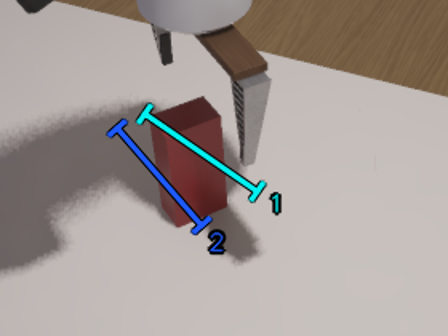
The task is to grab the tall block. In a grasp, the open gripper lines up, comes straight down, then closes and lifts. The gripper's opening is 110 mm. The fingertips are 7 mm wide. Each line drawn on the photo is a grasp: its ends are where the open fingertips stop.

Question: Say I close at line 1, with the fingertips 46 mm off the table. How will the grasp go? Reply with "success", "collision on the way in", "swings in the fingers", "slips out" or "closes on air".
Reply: success
